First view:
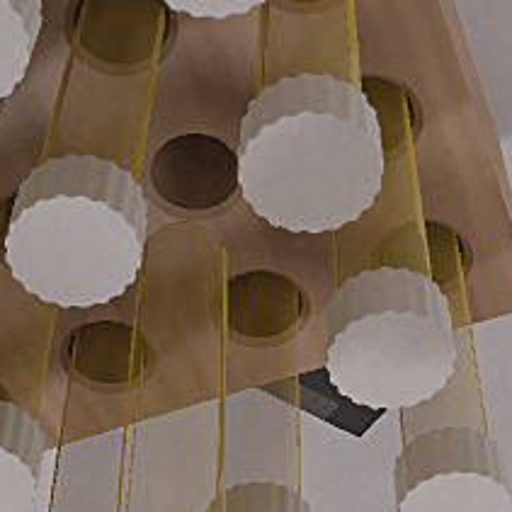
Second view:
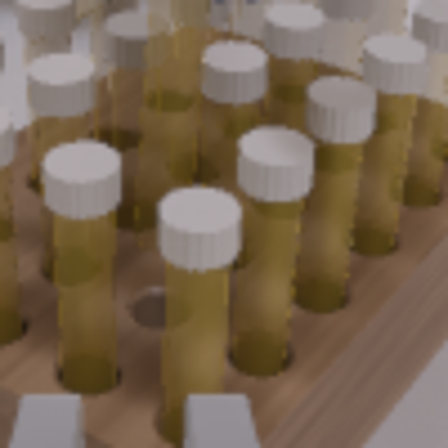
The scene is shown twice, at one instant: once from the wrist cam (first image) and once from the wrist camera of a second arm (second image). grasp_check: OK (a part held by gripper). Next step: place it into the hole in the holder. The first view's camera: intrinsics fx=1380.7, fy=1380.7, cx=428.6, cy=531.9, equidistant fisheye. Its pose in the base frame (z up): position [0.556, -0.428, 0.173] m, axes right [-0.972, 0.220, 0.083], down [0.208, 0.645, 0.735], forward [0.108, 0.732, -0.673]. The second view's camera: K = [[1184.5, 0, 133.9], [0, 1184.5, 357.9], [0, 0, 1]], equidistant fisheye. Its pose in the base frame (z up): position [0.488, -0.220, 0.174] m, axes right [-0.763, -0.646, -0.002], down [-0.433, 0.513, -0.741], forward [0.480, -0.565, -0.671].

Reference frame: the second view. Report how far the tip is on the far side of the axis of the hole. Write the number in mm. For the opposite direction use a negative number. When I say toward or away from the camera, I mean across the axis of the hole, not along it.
+0.3

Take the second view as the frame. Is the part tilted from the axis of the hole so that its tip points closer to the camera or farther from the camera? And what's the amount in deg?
1 degree closer
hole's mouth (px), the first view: [194, 176]
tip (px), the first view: [184, 254]
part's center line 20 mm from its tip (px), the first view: [177, 367]
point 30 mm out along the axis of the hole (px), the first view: [180, 341]
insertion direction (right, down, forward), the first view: [-0.08, -0.74, 0.67]
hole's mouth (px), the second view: [160, 307]
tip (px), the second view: [160, 238]
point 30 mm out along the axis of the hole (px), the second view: [162, 167]
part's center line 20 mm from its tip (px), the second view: [168, 139]
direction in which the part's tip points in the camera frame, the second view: [-0.06, 0.75, 0.66]
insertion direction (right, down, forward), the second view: [0.00, 0.74, 0.67]
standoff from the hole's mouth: 15.2 mm
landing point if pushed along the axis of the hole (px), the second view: [159, 306]
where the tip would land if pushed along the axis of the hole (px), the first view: [191, 177]

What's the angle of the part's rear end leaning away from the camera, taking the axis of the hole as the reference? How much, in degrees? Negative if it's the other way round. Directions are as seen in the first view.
-3
